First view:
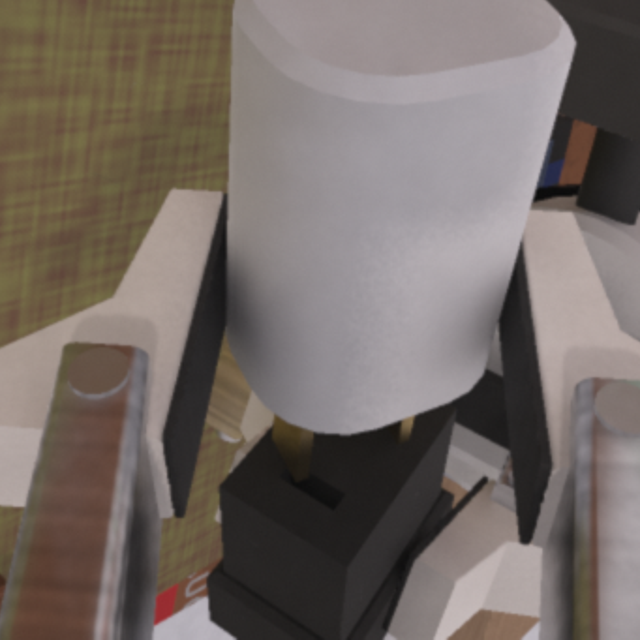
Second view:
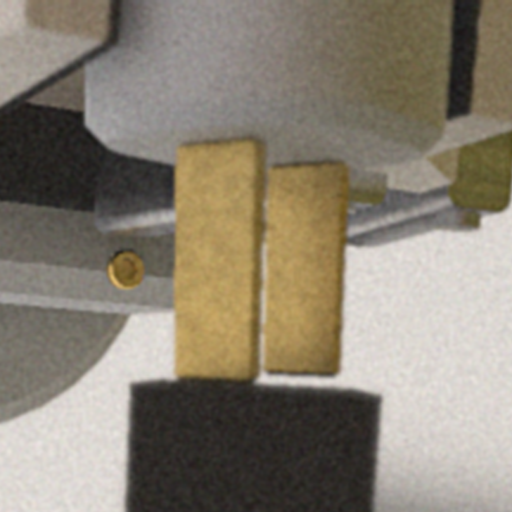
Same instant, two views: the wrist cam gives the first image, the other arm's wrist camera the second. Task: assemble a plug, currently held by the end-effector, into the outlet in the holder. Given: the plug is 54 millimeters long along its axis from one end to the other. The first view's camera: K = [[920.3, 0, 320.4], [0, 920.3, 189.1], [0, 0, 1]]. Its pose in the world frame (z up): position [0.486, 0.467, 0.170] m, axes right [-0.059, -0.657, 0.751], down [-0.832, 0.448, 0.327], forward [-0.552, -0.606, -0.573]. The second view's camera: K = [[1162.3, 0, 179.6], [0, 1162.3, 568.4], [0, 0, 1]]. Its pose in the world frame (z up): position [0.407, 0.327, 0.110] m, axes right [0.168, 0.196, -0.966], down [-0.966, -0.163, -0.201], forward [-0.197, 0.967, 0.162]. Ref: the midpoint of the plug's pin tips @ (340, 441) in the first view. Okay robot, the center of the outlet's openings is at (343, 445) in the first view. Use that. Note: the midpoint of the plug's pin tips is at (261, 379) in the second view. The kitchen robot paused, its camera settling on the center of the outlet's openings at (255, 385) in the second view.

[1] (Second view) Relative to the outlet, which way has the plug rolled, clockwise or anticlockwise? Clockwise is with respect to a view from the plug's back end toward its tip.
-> Clockwise
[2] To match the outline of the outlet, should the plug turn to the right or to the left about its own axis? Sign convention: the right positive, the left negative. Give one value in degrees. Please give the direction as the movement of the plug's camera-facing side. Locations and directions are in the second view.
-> 30.3
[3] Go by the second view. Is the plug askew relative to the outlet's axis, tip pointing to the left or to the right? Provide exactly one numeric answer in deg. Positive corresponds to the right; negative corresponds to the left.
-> 1.8
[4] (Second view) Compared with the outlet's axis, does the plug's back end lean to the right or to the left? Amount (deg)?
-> Left, 1.8°
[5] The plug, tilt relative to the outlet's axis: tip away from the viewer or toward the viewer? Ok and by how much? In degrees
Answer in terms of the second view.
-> Away, 1.9°
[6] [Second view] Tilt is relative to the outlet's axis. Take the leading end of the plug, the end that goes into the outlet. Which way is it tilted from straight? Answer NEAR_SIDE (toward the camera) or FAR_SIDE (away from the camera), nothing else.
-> FAR_SIDE
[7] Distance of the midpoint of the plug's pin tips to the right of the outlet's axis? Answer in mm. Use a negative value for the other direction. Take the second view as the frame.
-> 0.4
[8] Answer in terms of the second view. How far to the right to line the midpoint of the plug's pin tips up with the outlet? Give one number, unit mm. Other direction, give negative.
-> -0.4
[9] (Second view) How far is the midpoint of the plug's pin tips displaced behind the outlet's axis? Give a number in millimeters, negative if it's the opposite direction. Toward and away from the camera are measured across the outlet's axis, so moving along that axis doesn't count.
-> 0.0
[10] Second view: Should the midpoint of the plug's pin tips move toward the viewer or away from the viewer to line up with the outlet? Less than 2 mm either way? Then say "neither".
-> neither
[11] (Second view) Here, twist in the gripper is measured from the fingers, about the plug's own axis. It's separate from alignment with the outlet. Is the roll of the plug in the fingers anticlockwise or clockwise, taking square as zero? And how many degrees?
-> Anticlockwise, 30.7°
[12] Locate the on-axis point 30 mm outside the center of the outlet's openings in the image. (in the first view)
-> (359, 248)
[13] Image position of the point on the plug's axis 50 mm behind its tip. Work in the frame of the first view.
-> (398, 52)
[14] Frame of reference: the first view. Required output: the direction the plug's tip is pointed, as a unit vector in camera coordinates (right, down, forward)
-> [-0.08, 0.79, 0.61]
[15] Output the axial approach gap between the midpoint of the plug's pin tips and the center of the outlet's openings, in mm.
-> 0.5 mm
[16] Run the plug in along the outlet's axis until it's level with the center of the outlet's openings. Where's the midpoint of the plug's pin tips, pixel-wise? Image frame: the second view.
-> (260, 385)
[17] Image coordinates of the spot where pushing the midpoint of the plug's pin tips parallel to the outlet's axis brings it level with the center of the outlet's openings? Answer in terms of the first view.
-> (340, 443)
